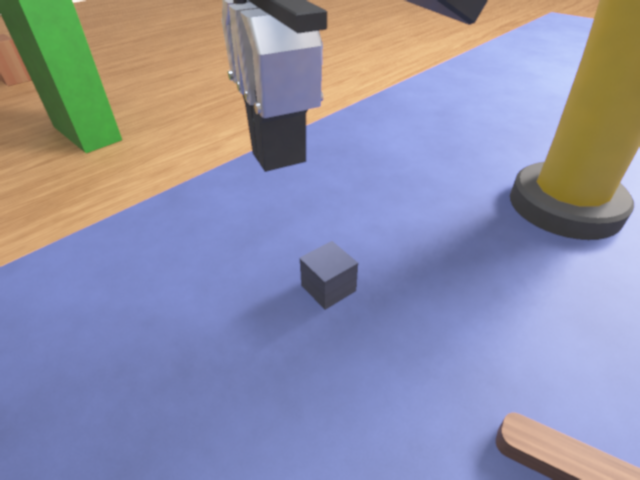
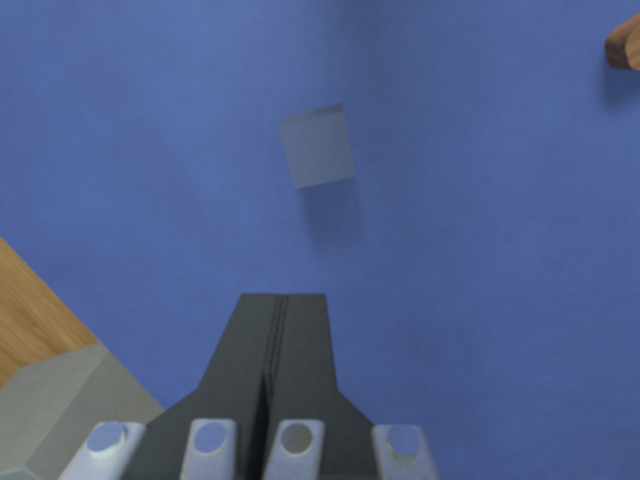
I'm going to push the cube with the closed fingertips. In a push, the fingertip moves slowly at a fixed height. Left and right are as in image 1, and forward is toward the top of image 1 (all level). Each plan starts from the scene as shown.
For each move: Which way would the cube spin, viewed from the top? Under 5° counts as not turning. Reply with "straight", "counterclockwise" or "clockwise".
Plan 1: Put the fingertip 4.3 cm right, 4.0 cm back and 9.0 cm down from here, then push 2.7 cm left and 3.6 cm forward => clockwise
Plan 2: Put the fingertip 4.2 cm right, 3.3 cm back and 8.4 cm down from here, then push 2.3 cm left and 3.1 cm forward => clockwise
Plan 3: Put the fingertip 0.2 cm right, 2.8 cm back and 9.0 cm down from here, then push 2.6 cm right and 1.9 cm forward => counterclockwise
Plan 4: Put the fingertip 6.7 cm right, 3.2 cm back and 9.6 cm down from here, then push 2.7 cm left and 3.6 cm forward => counterclockwise
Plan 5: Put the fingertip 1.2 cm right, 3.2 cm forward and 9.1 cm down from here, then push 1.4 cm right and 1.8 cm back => clockwise
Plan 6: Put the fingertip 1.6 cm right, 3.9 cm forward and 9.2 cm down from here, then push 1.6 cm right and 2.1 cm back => clockwise
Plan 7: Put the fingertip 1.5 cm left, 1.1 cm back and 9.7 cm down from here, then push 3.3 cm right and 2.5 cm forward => clockwise
